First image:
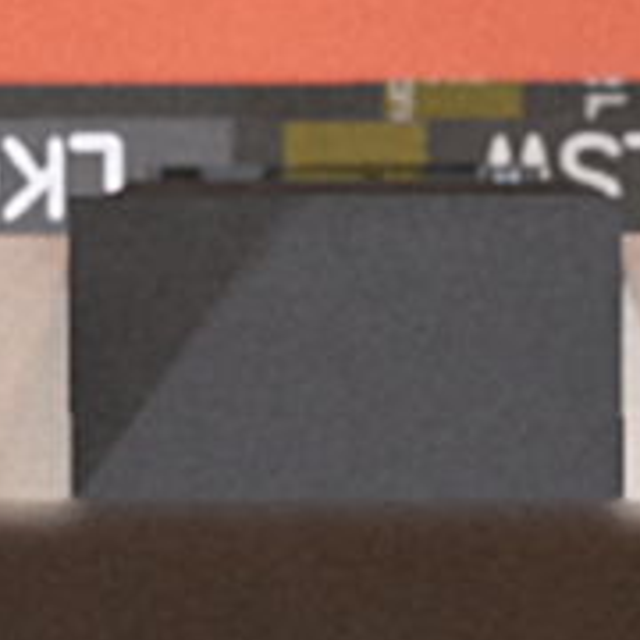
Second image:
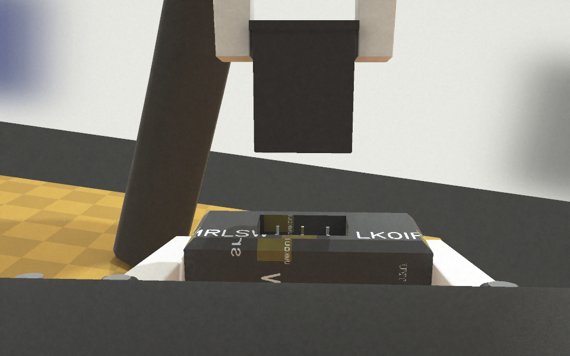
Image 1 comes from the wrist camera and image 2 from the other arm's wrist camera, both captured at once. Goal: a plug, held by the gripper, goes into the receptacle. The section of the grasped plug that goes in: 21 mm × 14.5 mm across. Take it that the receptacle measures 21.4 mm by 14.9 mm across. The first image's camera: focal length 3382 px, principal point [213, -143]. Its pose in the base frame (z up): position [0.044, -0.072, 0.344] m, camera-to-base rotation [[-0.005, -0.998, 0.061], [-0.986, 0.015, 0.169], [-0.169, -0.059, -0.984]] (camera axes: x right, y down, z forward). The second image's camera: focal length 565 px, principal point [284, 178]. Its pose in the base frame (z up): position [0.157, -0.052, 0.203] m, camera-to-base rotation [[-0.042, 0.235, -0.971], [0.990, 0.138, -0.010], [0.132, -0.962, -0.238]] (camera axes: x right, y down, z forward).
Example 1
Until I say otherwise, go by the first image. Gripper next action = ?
It's lined up and straight, so slide it straight in.

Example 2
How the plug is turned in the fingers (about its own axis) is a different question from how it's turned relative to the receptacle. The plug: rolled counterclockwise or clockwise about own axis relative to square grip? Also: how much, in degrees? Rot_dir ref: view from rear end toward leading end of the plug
0.0°

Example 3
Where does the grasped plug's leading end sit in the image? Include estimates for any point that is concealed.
[345, 328]

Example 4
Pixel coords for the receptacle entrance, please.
[344, 302]

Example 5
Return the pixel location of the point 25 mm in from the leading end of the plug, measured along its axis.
[345, 376]

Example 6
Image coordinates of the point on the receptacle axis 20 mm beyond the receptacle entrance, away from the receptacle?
[345, 331]

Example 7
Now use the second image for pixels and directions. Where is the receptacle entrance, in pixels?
[302, 224]

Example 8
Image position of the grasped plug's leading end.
[303, 147]

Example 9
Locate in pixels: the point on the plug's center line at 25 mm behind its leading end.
[304, 33]

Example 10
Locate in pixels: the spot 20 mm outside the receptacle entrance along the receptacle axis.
[303, 140]

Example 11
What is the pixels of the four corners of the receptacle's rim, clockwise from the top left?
[259, 214], [346, 215], [350, 235], [254, 234]

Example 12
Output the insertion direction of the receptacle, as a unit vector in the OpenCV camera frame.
[0.00, 0.97, 0.23]

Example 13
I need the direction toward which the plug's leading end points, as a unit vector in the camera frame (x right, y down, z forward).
[0.00, 0.97, 0.23]

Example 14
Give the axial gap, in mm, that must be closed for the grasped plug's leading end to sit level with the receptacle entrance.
18.5 mm

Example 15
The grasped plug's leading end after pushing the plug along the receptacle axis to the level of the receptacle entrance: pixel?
[302, 224]

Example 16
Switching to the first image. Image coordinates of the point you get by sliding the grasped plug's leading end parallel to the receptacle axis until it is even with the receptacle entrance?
[344, 302]
